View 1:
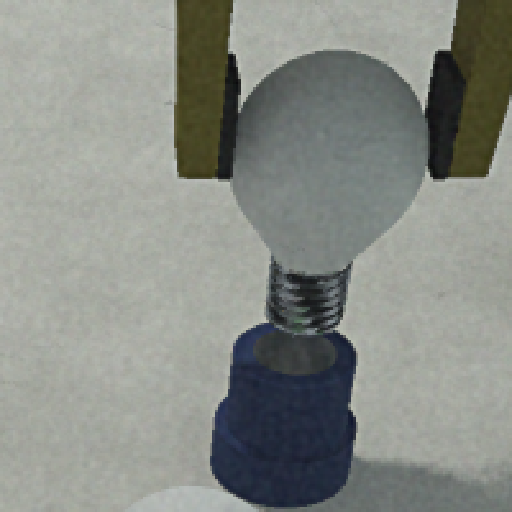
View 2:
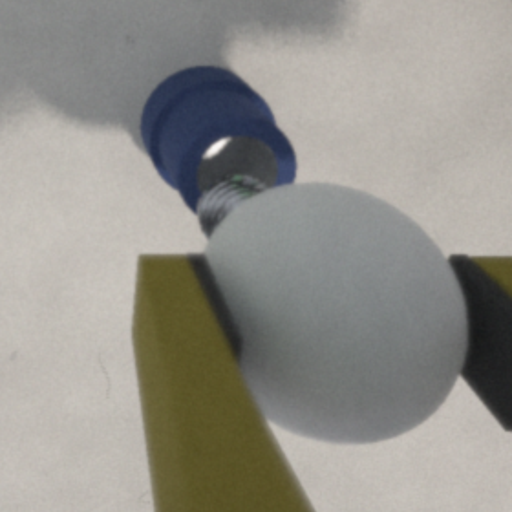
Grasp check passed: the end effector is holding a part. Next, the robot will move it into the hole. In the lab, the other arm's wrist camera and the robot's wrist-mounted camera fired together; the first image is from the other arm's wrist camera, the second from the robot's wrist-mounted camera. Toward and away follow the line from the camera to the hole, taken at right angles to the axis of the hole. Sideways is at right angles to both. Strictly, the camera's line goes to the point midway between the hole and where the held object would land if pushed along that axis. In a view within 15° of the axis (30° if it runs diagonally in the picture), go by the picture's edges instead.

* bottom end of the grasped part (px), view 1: (303, 314)
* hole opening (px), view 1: (294, 351)
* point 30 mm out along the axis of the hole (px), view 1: (316, 195)
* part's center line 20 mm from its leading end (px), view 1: (317, 218)
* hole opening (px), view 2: (237, 173)
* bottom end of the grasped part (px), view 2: (234, 210)
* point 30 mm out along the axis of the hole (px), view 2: (307, 268)
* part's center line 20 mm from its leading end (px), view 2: (281, 262)
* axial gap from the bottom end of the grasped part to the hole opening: 4.6 mm
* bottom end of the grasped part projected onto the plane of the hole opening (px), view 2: (226, 197)
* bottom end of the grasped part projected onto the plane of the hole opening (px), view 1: (300, 336)
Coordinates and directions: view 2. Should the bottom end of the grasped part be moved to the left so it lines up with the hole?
no
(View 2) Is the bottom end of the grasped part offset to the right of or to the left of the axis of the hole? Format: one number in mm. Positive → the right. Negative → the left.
-4.0
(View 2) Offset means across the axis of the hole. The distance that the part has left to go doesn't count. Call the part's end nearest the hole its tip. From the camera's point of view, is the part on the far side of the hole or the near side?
The far side
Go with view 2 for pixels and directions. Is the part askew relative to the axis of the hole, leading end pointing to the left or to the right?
left
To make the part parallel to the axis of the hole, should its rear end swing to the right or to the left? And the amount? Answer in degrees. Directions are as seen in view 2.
4.7° left
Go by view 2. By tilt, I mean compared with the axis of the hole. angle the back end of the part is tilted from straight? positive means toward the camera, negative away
+4.7°
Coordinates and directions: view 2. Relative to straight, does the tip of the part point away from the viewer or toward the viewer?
away
